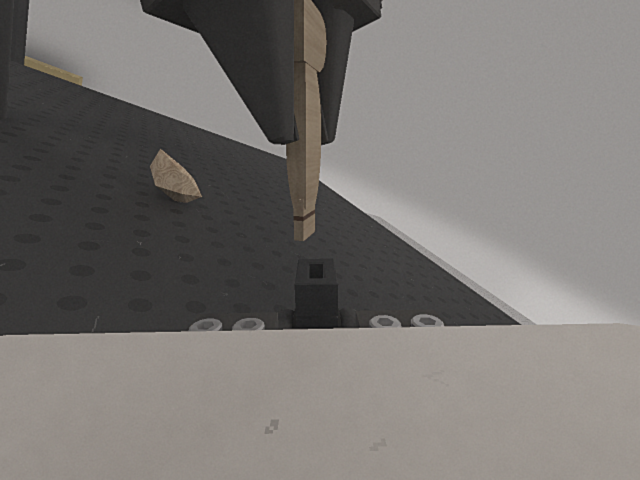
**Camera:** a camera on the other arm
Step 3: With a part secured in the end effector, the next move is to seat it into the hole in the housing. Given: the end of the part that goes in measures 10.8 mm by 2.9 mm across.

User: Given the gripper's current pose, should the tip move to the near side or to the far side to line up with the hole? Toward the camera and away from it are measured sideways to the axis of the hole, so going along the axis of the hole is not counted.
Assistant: near side
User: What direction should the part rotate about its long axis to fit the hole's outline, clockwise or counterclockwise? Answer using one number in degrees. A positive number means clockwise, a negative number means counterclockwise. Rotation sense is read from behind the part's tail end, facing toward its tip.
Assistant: -18
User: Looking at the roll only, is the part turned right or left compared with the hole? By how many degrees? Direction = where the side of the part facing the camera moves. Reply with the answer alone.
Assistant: 18° left
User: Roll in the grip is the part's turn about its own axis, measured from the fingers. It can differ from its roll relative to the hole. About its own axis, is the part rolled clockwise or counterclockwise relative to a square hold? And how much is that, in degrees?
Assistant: 14° counterclockwise
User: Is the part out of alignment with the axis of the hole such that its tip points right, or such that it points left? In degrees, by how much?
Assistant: 1° left
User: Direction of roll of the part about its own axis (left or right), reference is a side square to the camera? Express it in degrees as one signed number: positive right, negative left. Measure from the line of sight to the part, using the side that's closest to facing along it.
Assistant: -20
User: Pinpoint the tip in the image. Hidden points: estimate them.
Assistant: (304, 235)
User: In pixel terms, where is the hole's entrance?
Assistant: (316, 269)
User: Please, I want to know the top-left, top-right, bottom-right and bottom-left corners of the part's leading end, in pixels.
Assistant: (294, 240), (306, 231), (314, 231), (303, 241)
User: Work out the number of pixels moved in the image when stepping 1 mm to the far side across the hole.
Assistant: 1.2
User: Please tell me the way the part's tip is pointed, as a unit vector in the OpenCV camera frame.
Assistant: [-0.01, 0.95, 0.30]
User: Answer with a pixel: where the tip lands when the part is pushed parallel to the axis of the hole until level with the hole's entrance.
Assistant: (305, 266)
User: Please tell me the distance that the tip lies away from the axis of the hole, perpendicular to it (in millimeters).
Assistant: 4.4
